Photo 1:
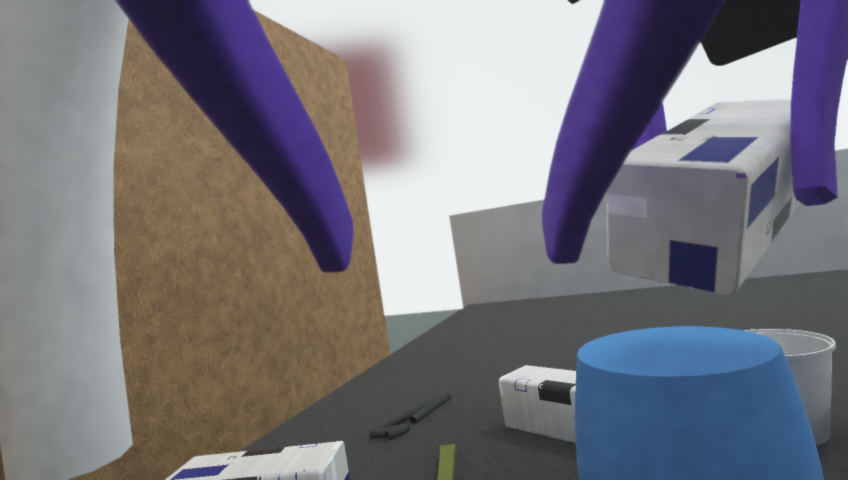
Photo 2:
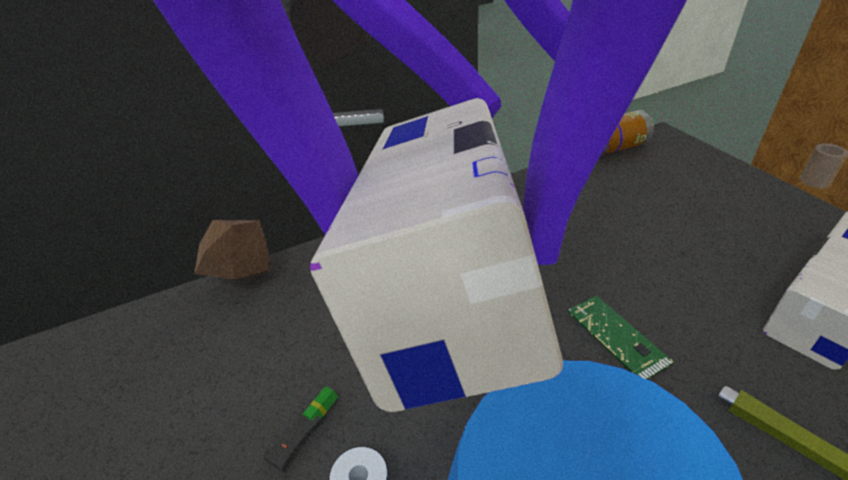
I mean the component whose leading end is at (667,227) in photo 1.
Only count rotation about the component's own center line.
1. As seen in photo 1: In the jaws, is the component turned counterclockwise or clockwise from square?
Clockwise
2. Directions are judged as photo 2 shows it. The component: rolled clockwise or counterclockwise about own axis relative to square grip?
Counterclockwise
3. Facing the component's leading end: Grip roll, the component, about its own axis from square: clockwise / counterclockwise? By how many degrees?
Clockwise, 14°
